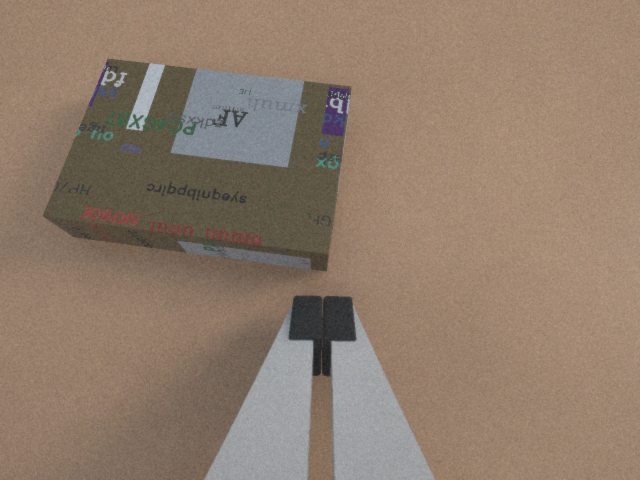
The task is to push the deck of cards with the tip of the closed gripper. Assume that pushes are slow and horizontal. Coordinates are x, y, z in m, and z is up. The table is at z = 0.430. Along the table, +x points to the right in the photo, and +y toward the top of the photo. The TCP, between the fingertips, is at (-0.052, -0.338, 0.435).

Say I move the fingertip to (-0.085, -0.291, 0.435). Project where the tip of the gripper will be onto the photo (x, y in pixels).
(223, 172)

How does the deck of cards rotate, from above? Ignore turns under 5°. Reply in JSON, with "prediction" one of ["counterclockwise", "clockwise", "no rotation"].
{"prediction": "counterclockwise"}
